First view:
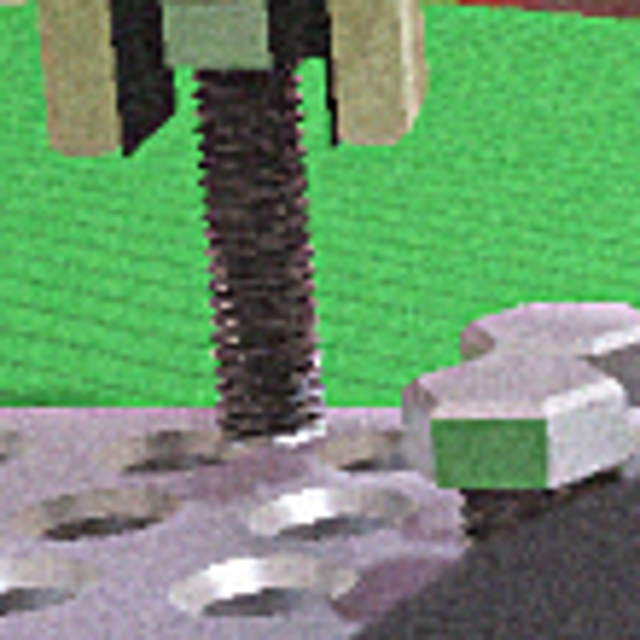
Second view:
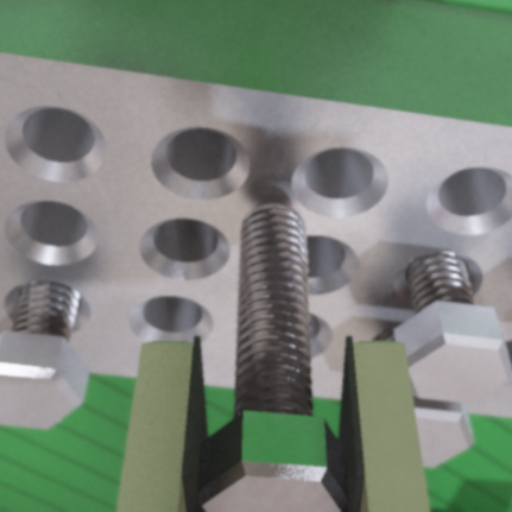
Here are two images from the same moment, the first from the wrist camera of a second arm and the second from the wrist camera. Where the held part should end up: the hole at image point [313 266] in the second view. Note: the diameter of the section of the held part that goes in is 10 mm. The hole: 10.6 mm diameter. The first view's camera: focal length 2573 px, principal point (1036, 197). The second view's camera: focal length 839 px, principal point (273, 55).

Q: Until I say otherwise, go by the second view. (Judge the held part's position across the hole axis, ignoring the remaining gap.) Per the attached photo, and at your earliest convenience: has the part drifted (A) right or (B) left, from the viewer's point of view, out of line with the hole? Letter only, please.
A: B
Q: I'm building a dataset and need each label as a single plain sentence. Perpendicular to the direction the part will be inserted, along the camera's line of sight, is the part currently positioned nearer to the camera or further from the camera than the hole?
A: It is positioned nearer to the camera.
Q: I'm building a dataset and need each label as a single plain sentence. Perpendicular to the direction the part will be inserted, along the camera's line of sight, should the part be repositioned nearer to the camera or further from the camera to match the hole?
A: It should be repositioned further from the camera.
